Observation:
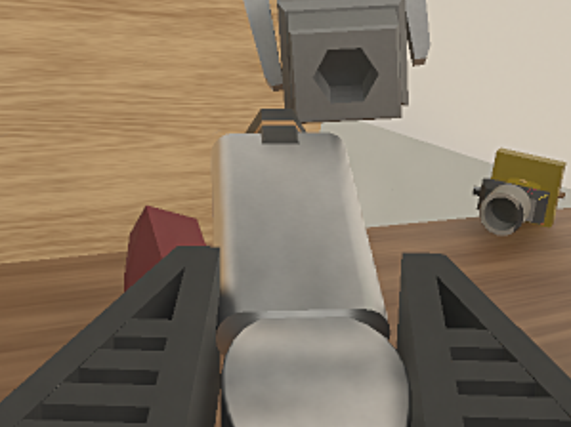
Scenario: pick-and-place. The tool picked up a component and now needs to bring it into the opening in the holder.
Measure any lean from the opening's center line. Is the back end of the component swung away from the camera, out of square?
Yes

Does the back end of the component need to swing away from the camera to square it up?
No

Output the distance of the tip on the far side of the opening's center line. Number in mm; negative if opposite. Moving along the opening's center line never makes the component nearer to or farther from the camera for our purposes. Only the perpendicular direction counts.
+4.7

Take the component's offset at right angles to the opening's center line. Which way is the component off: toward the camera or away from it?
Away from the camera, 4.7 mm.

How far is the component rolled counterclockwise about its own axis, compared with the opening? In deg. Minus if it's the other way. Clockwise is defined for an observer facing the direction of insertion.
-5

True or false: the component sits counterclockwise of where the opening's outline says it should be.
False.
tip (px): (275, 131)
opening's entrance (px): (345, 75)
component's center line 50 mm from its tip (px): (308, 369)
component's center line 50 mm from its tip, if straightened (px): (264, 344)
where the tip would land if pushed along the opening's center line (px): (276, 110)
